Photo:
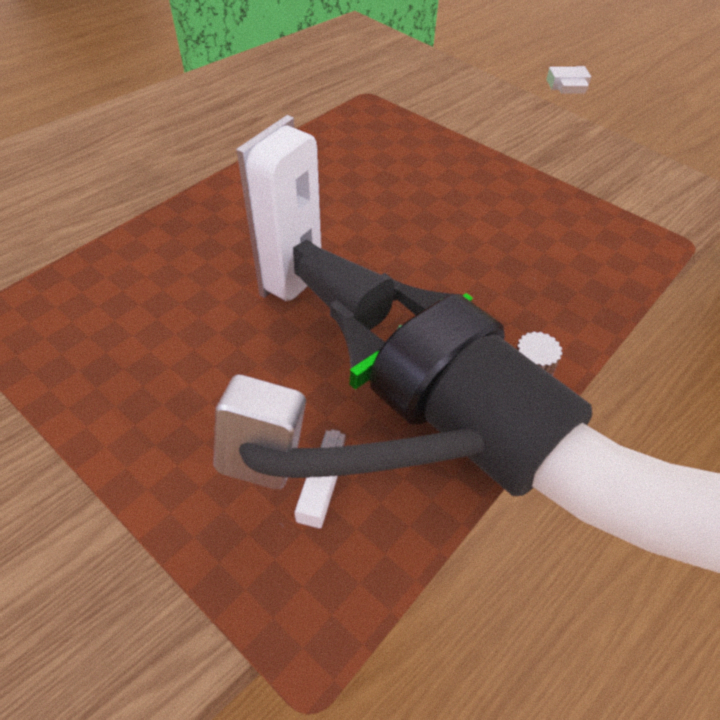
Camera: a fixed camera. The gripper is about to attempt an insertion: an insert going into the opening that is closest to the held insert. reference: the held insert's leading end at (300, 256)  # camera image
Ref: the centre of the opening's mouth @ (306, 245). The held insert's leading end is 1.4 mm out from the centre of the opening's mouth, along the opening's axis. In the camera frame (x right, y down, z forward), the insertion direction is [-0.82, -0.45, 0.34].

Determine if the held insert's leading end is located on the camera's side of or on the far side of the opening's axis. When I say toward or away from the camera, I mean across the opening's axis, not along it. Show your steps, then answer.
Leading end at (300, 256), opening at (306, 245)
Gap along the axis ≈ 1.4 mm
Pushed straight in, it lands at (298, 255)
Its miss has a component of 3.3 px towards the camera
Scale that way ≈ 0.73 px/mm
Offset = 3.3 / 0.73 = 4.5 mm
=> Camera's side

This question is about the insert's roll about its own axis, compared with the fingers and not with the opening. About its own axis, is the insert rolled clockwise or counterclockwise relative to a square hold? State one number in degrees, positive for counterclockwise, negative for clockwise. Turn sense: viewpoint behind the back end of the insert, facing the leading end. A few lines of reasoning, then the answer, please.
Across its leading end, its midline runs from (293, 260) to (306, 252)
Square in the fingers, that would run from (293, 260) to (306, 252)
So it's rolled about 0°
=> 0

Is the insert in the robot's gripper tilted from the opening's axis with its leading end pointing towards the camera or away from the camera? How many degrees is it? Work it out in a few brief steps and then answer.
If it were straight, the insert would be seen about 60° from end-on
It's seen about 53° from end-on
Its back end leans 60 - 53 = 7° towards the camera, so its leading end points away from the camera
=> 7 degrees away

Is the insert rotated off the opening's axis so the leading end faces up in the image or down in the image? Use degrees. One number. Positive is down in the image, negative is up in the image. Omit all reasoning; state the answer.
-6
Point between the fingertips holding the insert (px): (357, 293)
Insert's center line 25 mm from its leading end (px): (325, 273)
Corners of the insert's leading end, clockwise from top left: (292, 247), (306, 239), (307, 265), (294, 272)
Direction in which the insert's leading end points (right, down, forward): [-0.71, -0.54, 0.45]
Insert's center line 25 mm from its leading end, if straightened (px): (329, 271)
